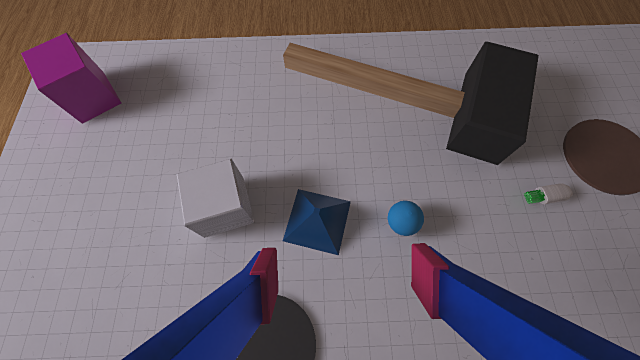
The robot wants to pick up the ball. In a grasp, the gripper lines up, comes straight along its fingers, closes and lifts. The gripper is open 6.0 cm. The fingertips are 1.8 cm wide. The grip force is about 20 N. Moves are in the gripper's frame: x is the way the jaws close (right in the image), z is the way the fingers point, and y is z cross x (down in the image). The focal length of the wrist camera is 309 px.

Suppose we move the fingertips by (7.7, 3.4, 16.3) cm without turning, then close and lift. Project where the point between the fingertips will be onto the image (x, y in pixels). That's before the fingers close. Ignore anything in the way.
(409, 230)

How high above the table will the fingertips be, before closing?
1.5 cm

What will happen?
It's held firmly, and lifts cleanly.

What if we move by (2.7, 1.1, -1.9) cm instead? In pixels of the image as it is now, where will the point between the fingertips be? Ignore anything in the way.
(416, 312)
